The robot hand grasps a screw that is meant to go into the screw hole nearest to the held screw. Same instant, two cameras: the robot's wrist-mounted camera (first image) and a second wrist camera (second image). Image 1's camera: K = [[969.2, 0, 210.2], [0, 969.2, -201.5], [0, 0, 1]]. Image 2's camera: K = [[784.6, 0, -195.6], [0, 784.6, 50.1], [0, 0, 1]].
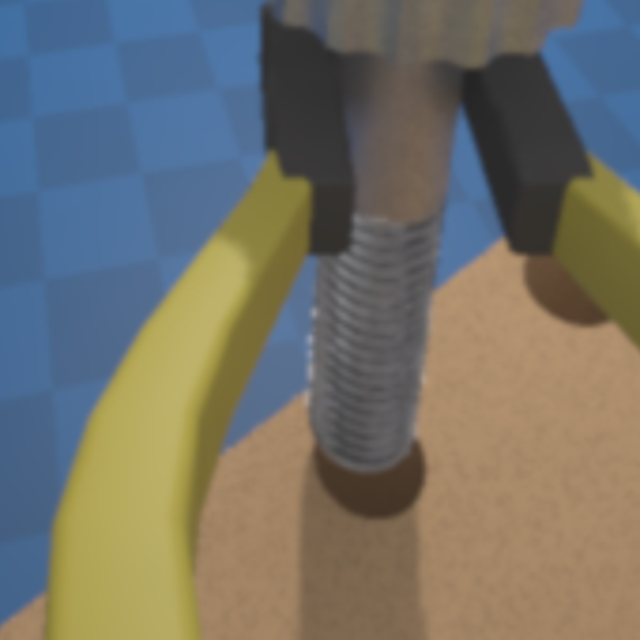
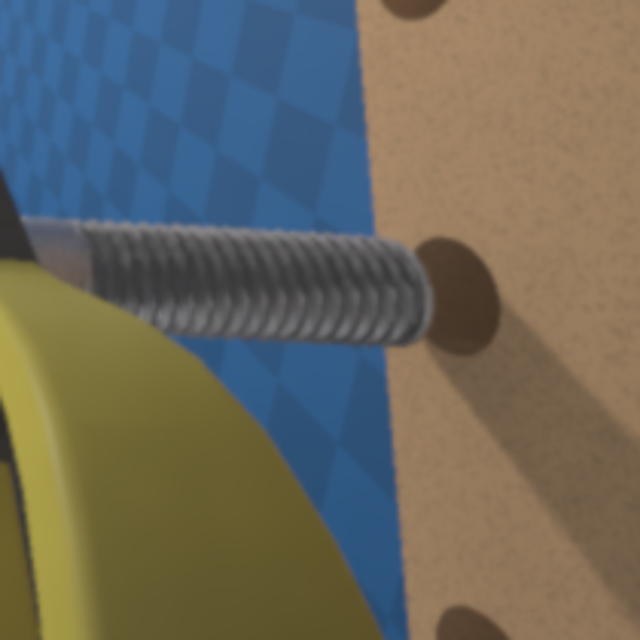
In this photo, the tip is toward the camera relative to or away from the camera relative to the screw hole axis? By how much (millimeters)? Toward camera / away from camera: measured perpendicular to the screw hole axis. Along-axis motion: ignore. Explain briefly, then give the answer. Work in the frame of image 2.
Image 2: tip at (393, 291), screw hole at (448, 295)
Image 1: tip at (360, 419), screw hole at (369, 458)
Let g be the gap along the axis, d the offset away from image 2's camera, and s the offset downward in image 2
s ≈ -0.1 mm
In image 2 it looks 7.8 mm out along the axis: 0.76 g + 0.65 d = 7.8
In image 1 it looks -2.4 mm across the axis (right is positive): -0.82 d - 0.57 s = -2.4
Solving: g = 7.7 mm, d = 3.0 mm
Answer: Away, 3.0 mm
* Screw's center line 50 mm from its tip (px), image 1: (380, 221)
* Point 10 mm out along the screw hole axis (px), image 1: (373, 424)
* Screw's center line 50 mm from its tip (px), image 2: (125, 277)
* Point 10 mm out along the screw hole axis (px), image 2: (394, 292)
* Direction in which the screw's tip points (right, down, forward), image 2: [1.00, 0.06, 0.02]
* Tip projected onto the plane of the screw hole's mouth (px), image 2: (435, 293)
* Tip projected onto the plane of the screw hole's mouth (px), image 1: (357, 445)
